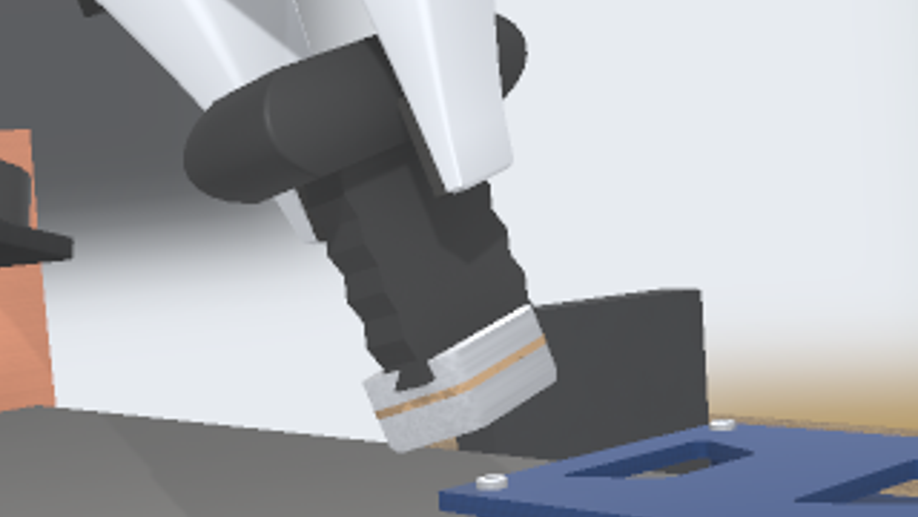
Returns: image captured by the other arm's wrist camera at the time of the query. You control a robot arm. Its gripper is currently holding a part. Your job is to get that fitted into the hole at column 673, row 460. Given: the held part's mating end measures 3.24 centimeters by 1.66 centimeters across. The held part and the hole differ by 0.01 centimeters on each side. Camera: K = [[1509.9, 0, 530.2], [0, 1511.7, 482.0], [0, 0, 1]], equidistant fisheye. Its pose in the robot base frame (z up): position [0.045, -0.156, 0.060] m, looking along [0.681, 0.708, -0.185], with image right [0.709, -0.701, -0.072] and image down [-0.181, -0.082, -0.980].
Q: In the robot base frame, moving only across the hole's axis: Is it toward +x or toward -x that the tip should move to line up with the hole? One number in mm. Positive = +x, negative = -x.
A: 6.5
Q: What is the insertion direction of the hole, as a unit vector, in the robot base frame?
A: [0.00, 0.00, -1.00]
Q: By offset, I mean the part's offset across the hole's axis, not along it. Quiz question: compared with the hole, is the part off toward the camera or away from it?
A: Away from it
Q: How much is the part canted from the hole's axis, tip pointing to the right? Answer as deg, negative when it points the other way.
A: 17.3
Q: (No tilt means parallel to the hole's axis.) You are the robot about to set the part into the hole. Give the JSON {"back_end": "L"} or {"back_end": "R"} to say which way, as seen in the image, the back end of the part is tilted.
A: {"back_end": "L"}
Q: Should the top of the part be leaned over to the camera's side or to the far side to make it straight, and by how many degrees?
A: To the far side, 4.9 degrees.
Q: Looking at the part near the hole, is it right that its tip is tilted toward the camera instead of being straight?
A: No
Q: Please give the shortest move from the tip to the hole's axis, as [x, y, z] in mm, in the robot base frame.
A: [6.5, -33.0, 0.0]
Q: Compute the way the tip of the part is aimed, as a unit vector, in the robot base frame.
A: [0.27, -0.16, -0.95]
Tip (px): (488, 408)
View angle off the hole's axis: 79.8 deg
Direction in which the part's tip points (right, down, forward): [0.37, 0.90, 0.25]
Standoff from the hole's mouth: 7.3 mm
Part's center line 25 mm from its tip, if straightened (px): (476, 254)
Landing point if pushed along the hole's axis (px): (492, 453)
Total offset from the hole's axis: 33.6 mm
